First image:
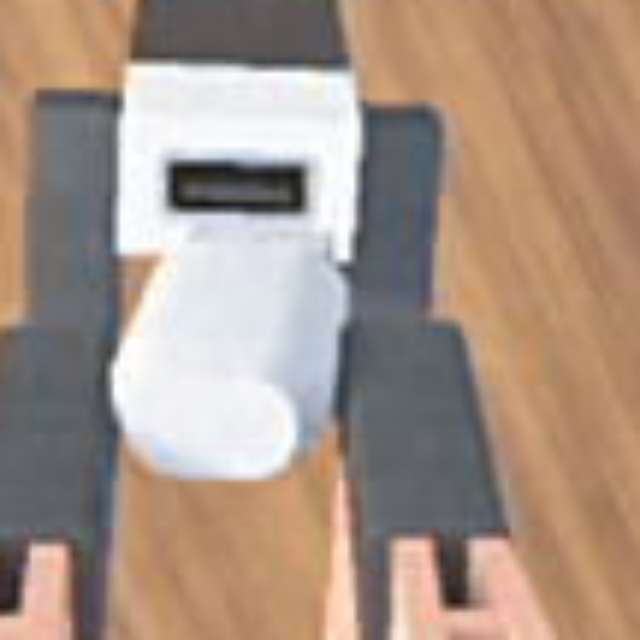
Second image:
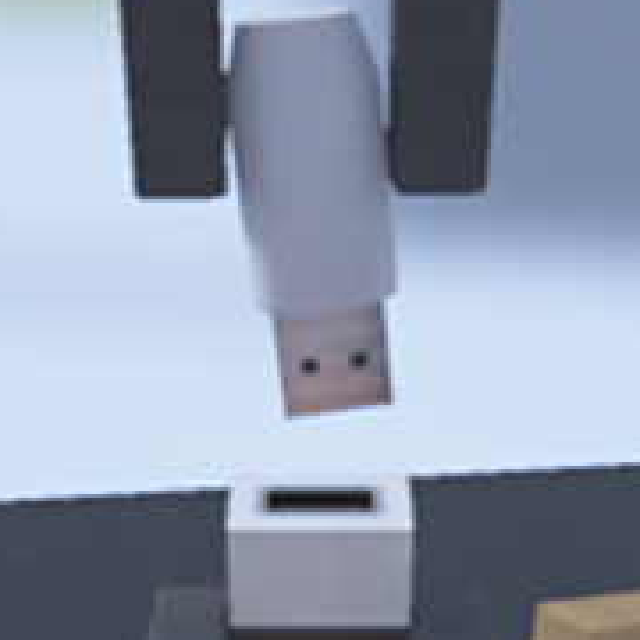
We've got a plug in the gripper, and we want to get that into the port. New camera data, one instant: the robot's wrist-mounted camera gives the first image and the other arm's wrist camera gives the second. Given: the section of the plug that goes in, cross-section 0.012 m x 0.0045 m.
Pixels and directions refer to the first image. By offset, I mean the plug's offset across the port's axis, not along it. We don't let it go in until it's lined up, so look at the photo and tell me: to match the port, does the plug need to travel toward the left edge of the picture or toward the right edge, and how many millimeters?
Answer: Toward the left edge, 2.0 mm
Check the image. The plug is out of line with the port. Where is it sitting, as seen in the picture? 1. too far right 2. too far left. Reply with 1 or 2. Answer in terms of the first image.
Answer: 1
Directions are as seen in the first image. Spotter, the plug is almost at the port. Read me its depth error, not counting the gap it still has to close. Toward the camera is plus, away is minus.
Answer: -0.9 mm
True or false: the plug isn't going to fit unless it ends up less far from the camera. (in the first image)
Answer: True
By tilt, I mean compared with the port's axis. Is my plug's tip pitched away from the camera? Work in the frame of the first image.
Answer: Yes.
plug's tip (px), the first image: (263,251)
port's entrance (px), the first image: (237,187)
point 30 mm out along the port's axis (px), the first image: (241,333)
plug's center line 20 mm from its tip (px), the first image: (239,330)
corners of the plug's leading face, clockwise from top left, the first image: (191,224), (334,227), (334,279), (192,275)
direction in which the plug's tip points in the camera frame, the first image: [0.12, -0.33, 0.93]
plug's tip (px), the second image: (338,406)
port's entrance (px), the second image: (320,500)
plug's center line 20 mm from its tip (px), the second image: (317,222)
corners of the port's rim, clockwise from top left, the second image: (266,489), (373,489), (375,511), (264,511)
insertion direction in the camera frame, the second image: [0.00, 0.82, 0.57]
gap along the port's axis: 12.4 mm
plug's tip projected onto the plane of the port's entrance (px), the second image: (338,503)
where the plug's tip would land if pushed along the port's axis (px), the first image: (260,196)
